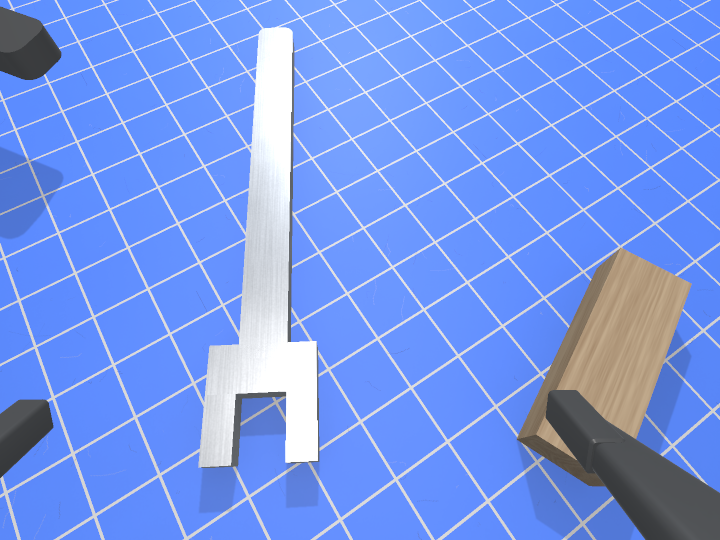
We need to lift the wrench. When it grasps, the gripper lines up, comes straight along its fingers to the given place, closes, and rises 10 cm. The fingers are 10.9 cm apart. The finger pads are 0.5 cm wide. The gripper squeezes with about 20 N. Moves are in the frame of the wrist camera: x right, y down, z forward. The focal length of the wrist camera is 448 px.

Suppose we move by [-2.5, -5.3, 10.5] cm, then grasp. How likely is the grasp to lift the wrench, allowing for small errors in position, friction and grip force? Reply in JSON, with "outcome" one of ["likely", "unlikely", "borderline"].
{"outcome": "likely"}

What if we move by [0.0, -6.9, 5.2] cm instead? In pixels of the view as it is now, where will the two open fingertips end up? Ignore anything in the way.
[161, 156] and [483, 156]

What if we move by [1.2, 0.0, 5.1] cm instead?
[195, 364] and [520, 359]

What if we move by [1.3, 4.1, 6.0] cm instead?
[206, 475] and [512, 468]
